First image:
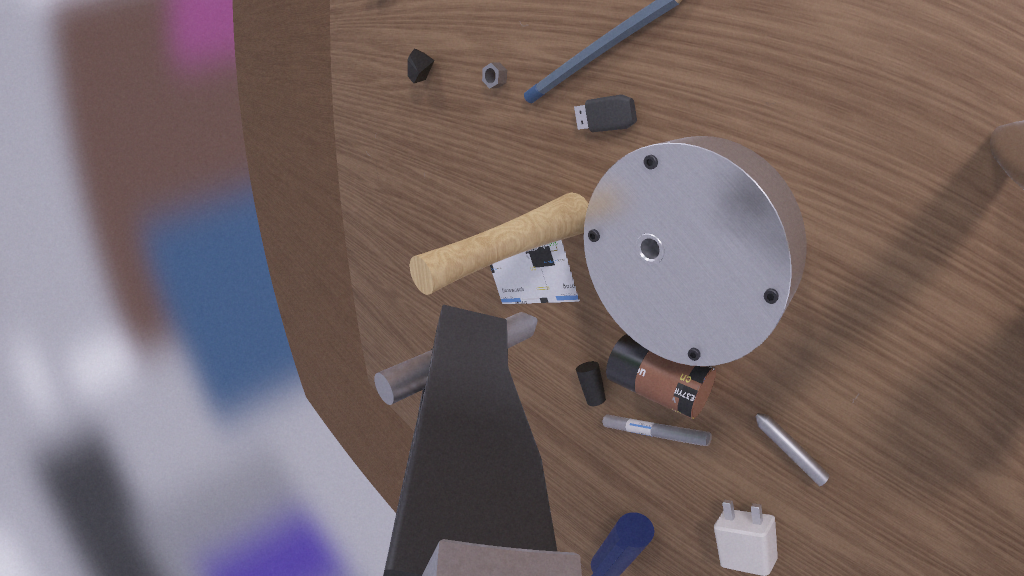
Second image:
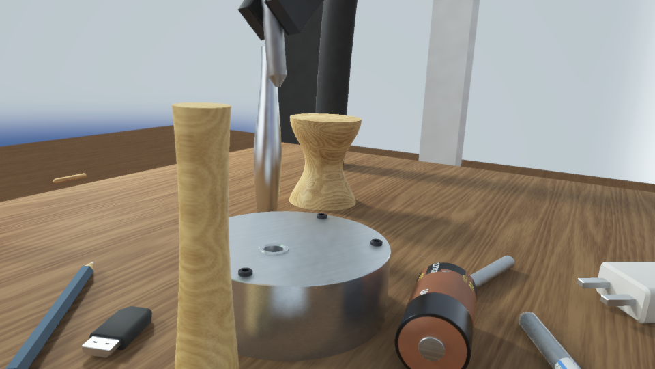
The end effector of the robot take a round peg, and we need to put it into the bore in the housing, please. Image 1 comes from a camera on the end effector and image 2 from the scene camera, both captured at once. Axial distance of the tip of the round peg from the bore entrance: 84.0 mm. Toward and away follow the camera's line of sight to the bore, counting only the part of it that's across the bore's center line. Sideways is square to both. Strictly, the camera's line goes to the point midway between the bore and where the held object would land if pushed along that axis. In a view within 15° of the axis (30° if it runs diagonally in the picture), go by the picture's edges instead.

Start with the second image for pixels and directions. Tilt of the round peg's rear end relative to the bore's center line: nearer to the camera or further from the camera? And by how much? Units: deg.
further, 5°
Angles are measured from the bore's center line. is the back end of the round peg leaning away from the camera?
yes
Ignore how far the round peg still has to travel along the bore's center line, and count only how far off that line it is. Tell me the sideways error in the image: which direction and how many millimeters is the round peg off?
Right, 0.8 mm
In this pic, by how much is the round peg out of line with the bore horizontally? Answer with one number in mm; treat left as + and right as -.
-0.8 mm
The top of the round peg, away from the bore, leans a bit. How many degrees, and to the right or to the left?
6° to the left
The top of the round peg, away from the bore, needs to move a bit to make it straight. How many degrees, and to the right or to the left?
6° to the right
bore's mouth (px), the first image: [649, 249]
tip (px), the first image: [534, 320]
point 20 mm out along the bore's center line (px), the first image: [628, 262]
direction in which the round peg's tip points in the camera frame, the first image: [0.68, -0.25, 0.69]
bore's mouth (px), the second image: [273, 247]
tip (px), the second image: [278, 87]
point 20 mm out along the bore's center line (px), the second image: [274, 211]
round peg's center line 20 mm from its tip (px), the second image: [274, 45]
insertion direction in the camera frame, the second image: [-0.04, 0.97, 0.25]
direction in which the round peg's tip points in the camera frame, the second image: [0.06, 0.98, 0.17]
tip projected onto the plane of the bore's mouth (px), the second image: [275, 247]
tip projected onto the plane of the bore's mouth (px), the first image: [650, 250]
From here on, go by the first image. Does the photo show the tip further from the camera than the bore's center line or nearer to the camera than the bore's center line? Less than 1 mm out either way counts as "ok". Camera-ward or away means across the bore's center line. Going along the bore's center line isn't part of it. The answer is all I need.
ok
